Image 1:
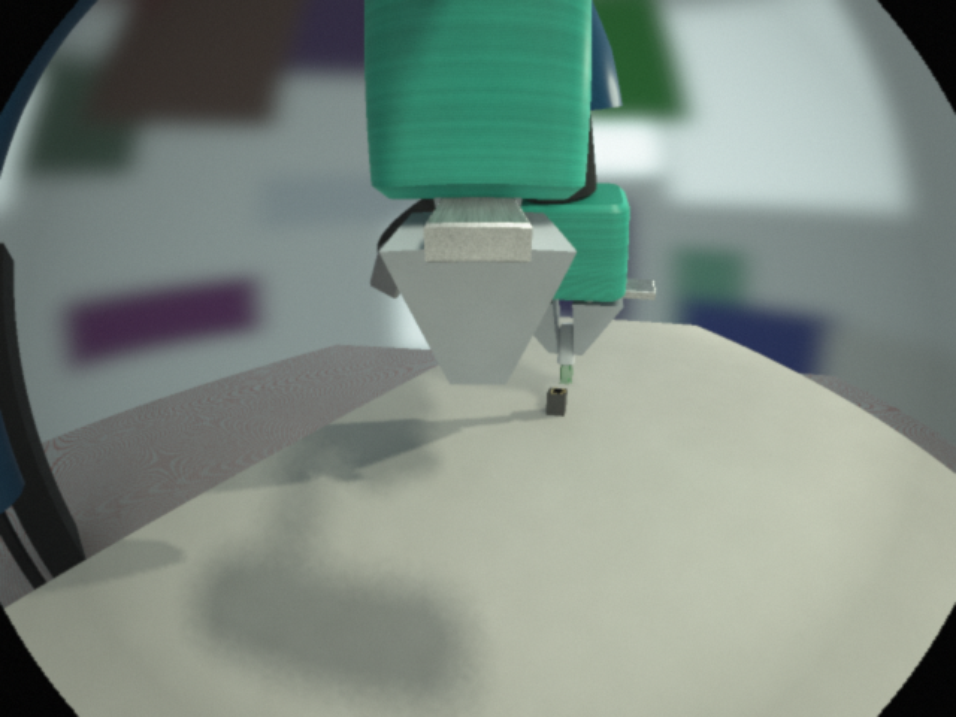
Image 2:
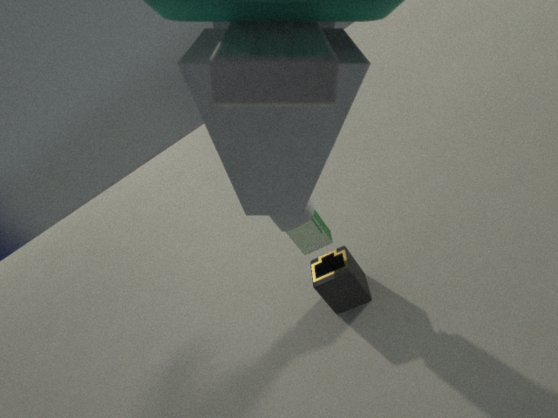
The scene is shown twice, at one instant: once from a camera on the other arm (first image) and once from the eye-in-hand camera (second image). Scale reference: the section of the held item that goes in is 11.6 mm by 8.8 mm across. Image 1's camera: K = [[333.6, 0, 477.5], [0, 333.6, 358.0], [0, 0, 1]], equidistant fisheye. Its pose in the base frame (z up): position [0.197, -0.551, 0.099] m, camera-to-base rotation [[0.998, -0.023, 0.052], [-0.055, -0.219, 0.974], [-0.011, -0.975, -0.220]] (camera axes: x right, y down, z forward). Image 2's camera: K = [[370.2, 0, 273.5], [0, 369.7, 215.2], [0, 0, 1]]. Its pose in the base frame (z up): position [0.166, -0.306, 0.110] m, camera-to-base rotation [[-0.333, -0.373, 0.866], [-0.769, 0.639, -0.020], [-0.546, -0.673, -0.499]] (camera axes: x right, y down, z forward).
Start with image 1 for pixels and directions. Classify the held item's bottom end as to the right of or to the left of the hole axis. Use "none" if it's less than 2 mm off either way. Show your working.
Bottom at (564, 382), hole at (557, 390)
Gap along the axis ≈ 7.5 mm
Pushed straight in, it lands at (564, 391)
Its miss has a component of 6.7 px to the right
Scale that way ≈ 1.28 px/mm
Offset = 6.7 / 1.28 = 5.2 mm
Answer: Right
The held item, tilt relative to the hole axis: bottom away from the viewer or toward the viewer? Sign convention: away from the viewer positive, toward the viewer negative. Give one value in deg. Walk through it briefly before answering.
If it were straight, the held item would be seen about 74° from end-on
It's seen about 74° from end-on
Its back end leans 74 - 74 = 0°
Answer: 0
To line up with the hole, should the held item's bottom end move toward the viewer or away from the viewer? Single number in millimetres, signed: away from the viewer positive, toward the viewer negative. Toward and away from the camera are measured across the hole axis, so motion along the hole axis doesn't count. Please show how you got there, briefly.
Image 1: bottom at (564, 382), hole at (557, 390)
Image 2: bottom at (318, 243), hole at (329, 265)
Let g be the gap along the axis, d the offset away from image 1's camera, and s the offset to the right in image 1
s ≈ 5.3 mm
In image 1 it looks 6.9 mm out along the axis: 0.95 g + 0.31 d = 6.9
In image 2 it looks 1.8 mm across the axis (right is positive): -0.97 d + 0.25 s = 1.8
Solving: g = 7.4 mm, d = -0.5 mm
Answer: 0.5
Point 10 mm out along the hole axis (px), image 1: (558, 378)
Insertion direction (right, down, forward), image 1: [0.01, 0.98, 0.22]
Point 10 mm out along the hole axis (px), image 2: (316, 248)
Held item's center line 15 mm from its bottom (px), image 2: (297, 216)
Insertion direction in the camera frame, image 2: [0.55, 0.67, 0.50]
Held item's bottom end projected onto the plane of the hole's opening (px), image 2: (327, 256)
